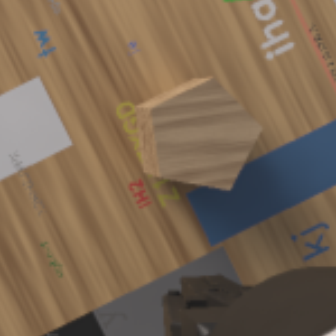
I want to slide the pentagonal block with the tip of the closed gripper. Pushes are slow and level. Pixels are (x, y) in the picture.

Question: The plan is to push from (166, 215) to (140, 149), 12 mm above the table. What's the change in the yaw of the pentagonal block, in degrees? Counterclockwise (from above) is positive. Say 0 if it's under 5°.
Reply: -37
